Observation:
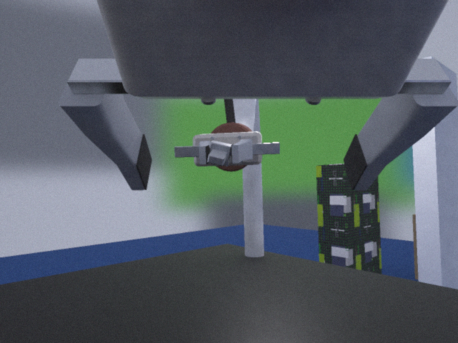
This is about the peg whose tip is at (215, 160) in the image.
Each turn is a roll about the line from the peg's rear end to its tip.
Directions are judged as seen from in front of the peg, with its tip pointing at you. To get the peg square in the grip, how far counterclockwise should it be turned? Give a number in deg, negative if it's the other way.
15

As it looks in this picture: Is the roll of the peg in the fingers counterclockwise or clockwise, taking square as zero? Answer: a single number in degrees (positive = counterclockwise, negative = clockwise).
-15
